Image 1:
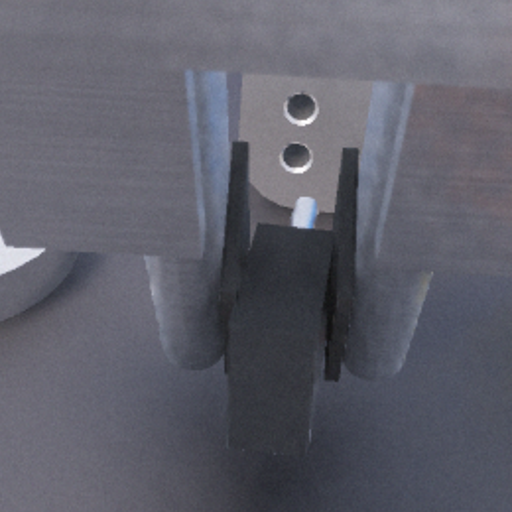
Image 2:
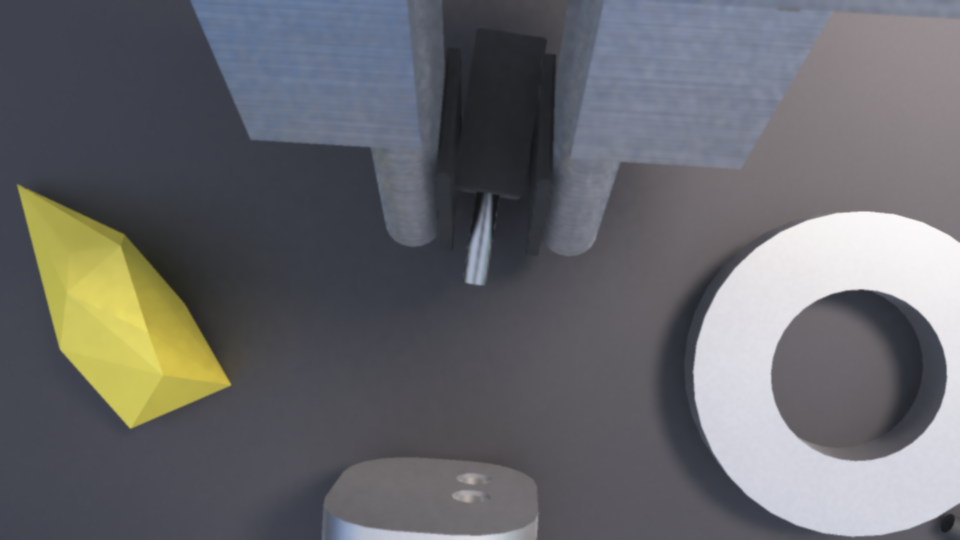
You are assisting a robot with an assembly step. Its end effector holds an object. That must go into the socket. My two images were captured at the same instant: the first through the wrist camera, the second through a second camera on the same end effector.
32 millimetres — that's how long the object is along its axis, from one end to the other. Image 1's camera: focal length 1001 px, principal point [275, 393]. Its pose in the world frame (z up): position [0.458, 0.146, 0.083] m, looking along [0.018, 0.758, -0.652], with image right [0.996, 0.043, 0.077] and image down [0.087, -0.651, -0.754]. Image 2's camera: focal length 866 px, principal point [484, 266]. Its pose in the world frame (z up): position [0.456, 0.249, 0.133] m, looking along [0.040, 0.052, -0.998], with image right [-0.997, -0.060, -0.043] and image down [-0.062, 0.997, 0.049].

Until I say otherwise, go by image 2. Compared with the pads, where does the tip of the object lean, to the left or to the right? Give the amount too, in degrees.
5° left
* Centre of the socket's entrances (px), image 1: [298, 133]
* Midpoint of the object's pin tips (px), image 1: [304, 235]
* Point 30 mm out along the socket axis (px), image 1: [292, 239]
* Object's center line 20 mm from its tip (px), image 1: [284, 325]
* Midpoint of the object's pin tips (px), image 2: [474, 280]
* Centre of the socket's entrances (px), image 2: [472, 487]
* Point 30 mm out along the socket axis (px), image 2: [485, 273]
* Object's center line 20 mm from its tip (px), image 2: [496, 136]
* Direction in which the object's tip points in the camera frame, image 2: [-0.15, 0.99, 0.06]
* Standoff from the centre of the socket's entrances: 28.9 mm
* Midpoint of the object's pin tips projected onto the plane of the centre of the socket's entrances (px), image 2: [462, 486]
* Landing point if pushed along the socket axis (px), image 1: [308, 133]
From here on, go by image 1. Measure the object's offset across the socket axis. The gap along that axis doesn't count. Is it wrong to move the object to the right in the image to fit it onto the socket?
Yes
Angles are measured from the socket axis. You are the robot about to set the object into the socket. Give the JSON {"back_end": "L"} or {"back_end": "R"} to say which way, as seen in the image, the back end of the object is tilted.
{"back_end": "L"}
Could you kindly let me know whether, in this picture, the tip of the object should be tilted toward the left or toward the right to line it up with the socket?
The tip should be tilted toward the left.
